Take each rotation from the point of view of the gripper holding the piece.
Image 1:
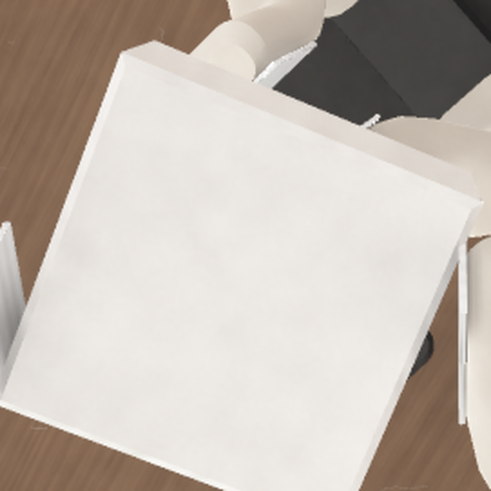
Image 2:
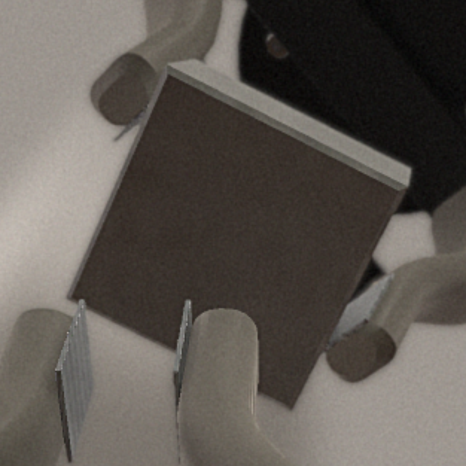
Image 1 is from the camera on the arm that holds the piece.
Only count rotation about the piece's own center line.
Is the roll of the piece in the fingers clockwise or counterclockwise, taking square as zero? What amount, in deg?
23 degrees clockwise

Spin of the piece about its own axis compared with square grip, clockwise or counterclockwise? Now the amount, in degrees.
23 degrees clockwise
